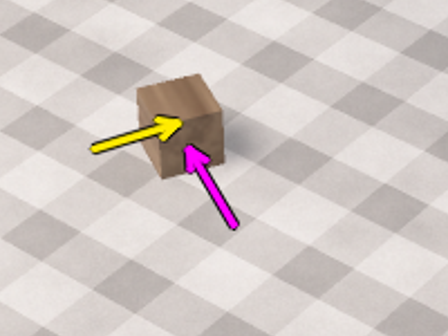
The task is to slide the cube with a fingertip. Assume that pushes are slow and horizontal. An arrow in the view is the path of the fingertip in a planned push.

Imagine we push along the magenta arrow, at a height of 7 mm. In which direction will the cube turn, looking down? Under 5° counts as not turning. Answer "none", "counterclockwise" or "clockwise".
none
